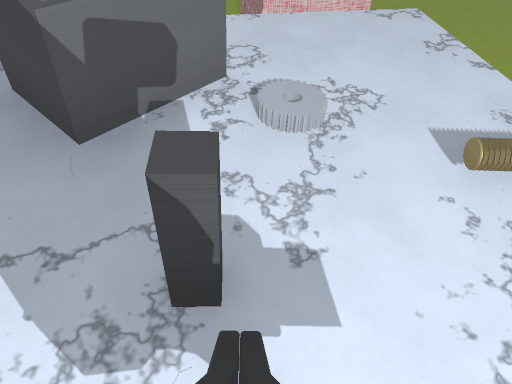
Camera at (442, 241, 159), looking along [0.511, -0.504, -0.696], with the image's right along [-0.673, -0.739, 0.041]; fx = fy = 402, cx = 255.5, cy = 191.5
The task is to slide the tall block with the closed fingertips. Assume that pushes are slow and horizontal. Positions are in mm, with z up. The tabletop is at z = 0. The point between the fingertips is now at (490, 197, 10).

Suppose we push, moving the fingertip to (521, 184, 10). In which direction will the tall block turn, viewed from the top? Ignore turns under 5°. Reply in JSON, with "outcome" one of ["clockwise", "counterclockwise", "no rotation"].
{"outcome": "counterclockwise"}

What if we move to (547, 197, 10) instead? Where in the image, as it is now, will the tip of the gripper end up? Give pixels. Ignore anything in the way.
(155, 260)

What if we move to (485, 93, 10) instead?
(403, 226)

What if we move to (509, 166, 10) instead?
(264, 277)

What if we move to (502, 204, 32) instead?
(202, 316)
